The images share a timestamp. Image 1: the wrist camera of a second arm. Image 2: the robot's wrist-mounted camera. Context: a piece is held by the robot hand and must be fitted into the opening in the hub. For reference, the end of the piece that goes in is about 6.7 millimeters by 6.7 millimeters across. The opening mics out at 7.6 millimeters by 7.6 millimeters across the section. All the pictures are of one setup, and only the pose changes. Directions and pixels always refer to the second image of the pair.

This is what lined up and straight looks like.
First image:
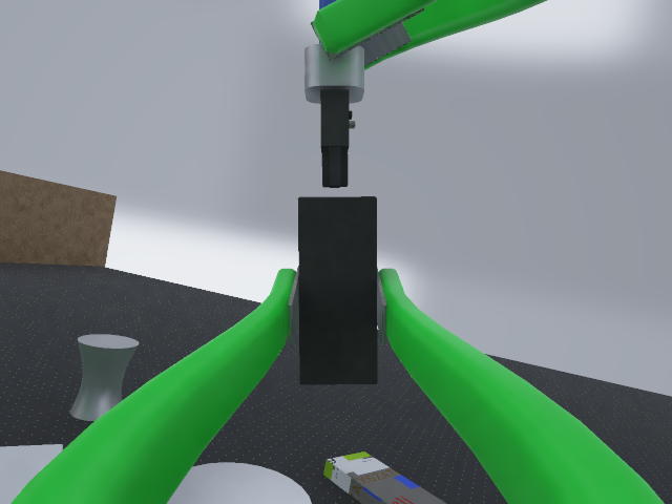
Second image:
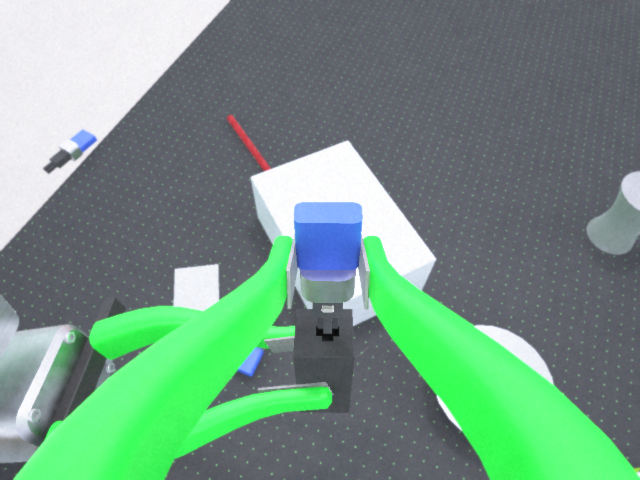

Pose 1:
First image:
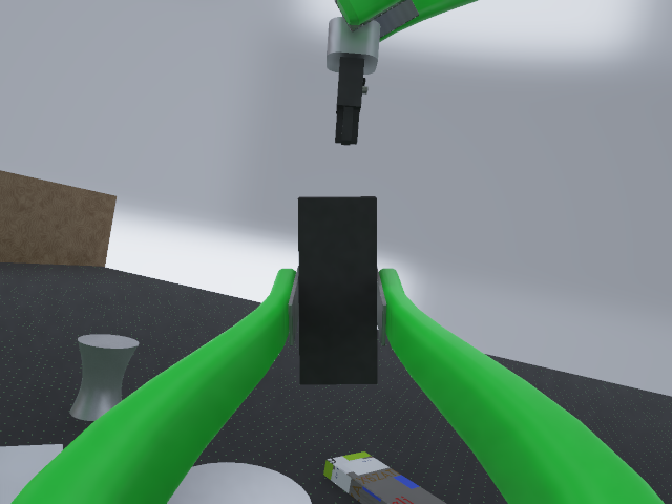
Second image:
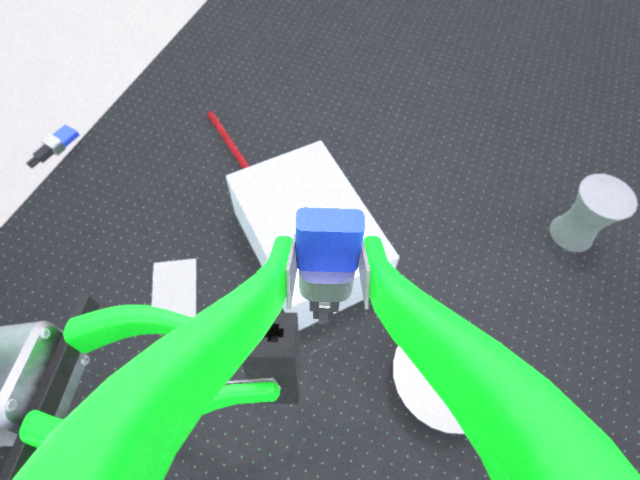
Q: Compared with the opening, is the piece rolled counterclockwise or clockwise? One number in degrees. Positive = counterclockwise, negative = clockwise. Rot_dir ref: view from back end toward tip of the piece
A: 0.0

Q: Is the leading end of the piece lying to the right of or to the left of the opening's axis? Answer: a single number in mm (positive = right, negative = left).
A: 18.1

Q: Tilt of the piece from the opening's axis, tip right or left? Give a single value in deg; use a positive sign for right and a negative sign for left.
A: -1.2
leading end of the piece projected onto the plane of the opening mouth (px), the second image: x=322, y=342
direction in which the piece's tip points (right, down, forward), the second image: [-0.03, 0.57, 0.82]

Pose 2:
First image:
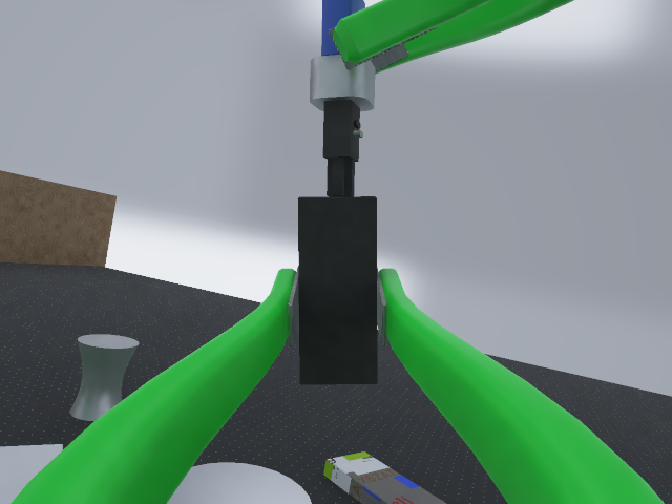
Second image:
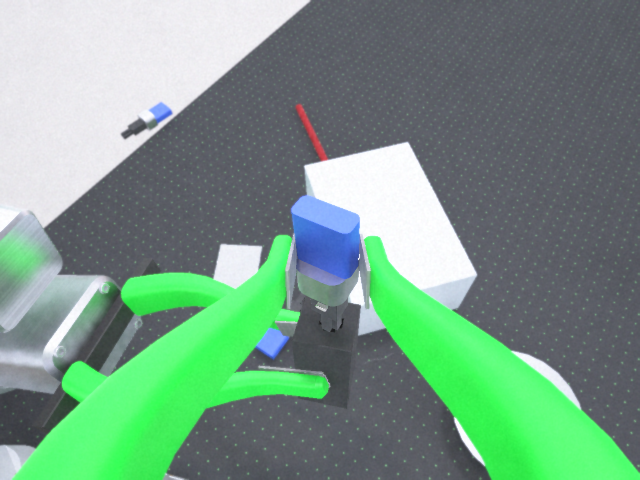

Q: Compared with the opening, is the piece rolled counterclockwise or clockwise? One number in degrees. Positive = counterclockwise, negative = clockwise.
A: -17.9

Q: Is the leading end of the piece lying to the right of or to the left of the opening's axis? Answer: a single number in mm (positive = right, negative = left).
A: -0.2

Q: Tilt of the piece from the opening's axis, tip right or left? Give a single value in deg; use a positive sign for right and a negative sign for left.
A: 1.9
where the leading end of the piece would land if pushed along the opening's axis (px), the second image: x=330, y=324
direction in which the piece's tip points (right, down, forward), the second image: [0.04, 0.65, 0.76]

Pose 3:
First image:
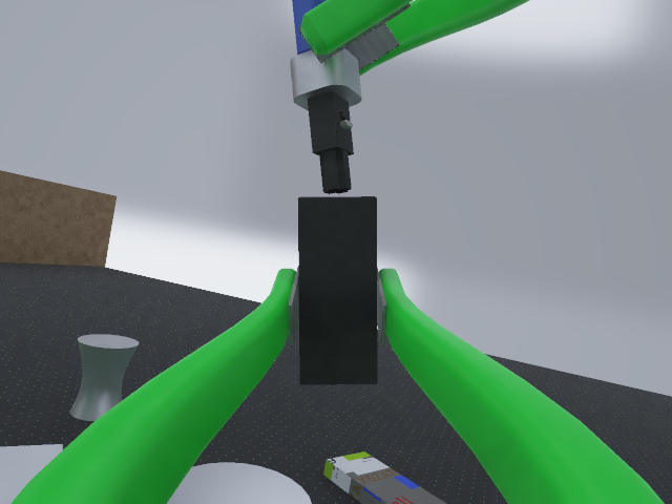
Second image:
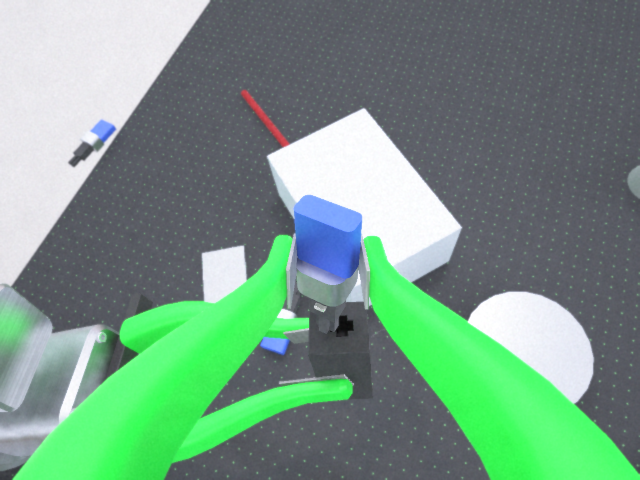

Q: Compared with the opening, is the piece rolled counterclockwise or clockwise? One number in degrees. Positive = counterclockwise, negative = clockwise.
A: -28.7

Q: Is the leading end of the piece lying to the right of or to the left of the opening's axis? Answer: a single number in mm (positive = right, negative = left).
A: -4.6

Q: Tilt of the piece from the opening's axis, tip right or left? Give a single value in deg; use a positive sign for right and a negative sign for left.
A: -6.9
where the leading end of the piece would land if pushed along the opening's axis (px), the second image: x=328, y=327
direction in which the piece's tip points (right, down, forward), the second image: [0.01, 0.66, 0.75]

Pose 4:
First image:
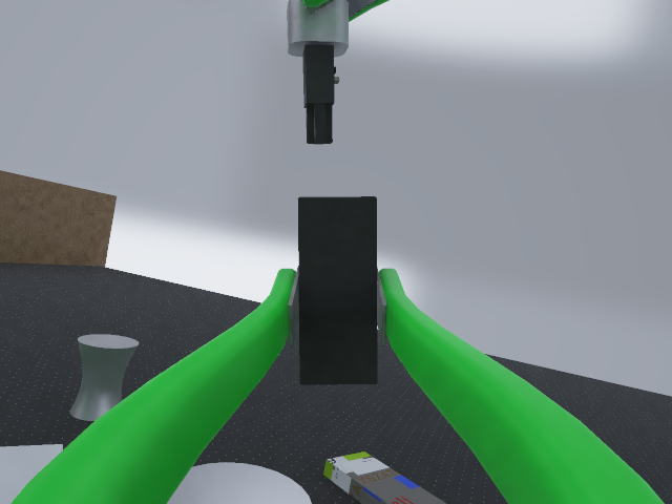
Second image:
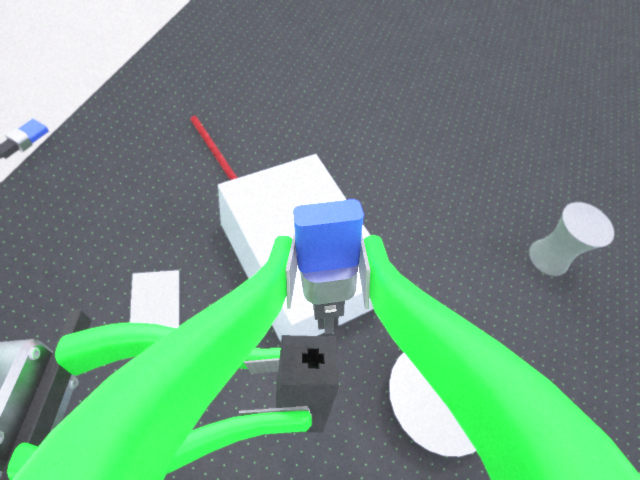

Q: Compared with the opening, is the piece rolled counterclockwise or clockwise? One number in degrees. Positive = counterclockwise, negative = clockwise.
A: 6.9

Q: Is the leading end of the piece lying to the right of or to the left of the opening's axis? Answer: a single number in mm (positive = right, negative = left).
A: 2.3

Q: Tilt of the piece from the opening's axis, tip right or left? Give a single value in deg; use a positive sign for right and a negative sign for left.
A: 7.2
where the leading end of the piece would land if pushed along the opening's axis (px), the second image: x=322, y=348
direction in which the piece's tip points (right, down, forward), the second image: [0.01, 0.66, 0.75]

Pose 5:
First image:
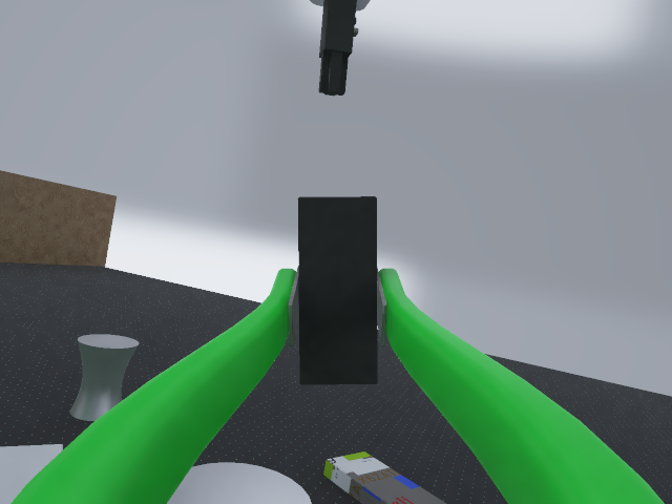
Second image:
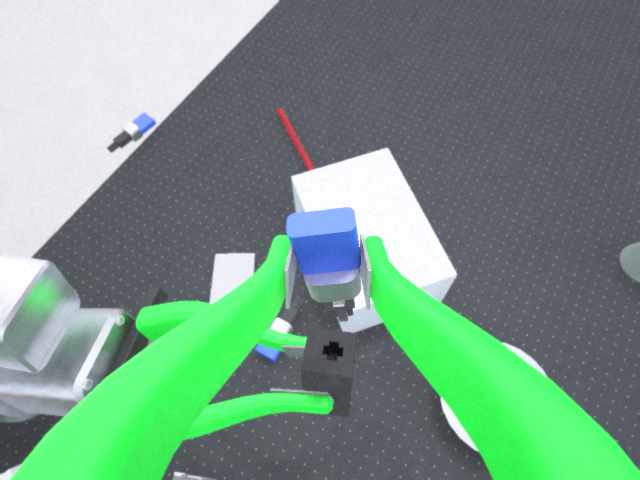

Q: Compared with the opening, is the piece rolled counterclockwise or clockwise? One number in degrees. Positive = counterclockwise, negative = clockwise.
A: 10.2

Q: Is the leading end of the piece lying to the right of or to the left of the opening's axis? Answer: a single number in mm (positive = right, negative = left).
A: 3.5

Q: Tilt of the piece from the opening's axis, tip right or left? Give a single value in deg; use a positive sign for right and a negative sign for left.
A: 7.3
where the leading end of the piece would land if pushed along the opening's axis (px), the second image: x=341, y=350
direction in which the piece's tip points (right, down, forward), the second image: [0.15, 0.55, 0.82]
